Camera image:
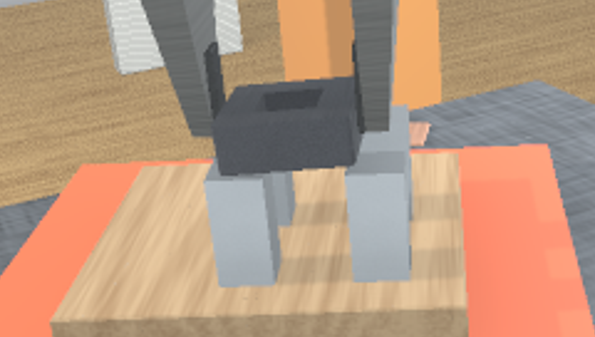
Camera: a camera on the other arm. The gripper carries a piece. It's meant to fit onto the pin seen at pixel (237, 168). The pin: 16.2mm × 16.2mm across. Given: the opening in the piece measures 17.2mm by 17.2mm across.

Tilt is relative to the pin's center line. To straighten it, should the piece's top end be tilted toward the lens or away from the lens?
Toward the lens, 2 degrees.
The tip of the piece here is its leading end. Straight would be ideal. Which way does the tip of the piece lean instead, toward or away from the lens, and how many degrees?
Toward the lens, 2°
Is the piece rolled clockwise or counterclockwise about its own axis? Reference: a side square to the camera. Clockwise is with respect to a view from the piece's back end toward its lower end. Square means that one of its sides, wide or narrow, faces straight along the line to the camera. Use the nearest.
Clockwise
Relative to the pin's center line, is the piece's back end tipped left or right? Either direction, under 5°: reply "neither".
neither
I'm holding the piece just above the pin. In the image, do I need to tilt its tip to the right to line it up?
No
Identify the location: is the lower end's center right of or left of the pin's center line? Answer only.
Right
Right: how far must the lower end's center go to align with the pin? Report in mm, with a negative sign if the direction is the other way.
-16.9
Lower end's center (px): [296, 147]
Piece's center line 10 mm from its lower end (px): [291, 113]
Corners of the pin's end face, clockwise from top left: [213, 159], [269, 156], [262, 179], [203, 181]
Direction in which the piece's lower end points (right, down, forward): [0.11, 0.90, 0.43]
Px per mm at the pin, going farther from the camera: 1.3
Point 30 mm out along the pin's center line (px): [223, 65]
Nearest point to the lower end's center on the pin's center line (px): [235, 151]
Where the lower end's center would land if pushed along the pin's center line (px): [298, 164]
